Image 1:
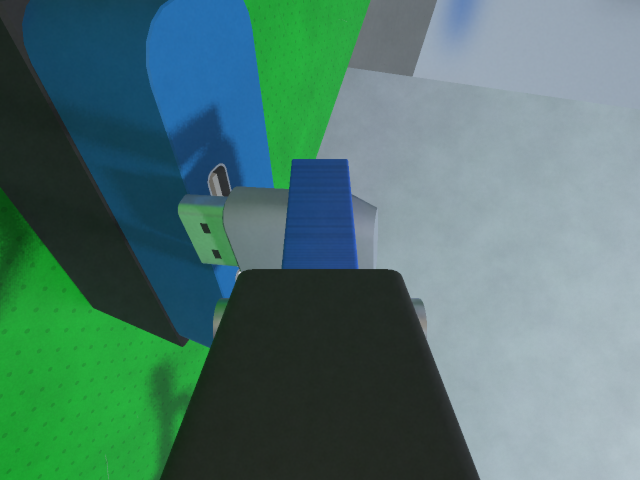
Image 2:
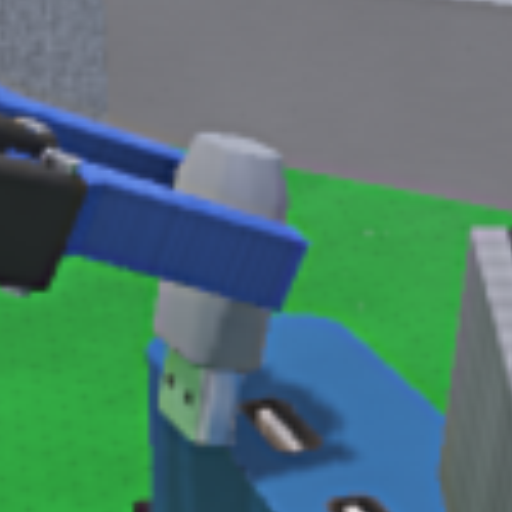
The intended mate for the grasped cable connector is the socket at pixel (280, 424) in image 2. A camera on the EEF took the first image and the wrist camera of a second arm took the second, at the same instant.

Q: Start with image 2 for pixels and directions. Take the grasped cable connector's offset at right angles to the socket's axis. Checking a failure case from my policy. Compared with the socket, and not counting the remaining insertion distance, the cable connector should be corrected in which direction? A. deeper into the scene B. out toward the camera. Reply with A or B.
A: A

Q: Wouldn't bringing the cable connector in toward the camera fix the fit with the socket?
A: No

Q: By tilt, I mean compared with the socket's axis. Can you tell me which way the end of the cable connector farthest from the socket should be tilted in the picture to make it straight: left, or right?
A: Left

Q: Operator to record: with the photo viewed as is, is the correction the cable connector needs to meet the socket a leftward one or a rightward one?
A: Rightward

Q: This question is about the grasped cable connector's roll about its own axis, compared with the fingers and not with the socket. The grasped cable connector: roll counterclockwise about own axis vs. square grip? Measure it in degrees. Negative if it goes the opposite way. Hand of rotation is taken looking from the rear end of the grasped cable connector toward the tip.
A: -1

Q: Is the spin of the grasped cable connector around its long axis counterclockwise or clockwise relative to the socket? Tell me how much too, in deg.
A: 1 deg counterclockwise

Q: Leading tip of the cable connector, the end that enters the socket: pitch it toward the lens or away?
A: Away

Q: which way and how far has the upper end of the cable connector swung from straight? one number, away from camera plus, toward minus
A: +8°

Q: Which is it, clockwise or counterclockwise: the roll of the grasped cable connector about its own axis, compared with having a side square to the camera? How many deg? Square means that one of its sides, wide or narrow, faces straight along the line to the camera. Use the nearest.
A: 22 deg counterclockwise
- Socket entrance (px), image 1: (223, 200)
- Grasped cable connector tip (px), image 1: (195, 230)
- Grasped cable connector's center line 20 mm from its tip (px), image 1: (275, 236)
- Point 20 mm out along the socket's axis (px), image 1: (291, 219)
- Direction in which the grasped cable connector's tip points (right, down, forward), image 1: [-0.97, -0.08, 0.21]
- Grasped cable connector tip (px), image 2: (193, 425)
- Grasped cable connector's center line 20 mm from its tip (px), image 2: (214, 295)
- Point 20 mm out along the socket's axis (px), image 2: (279, 298)
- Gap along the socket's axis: 1.3 mm
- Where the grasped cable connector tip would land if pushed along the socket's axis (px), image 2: (193, 433)
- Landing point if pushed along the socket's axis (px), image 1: (191, 229)

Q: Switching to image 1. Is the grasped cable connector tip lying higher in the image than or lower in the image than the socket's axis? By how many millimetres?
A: 9.1 mm lower

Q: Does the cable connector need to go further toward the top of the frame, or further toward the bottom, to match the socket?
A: Further toward the top
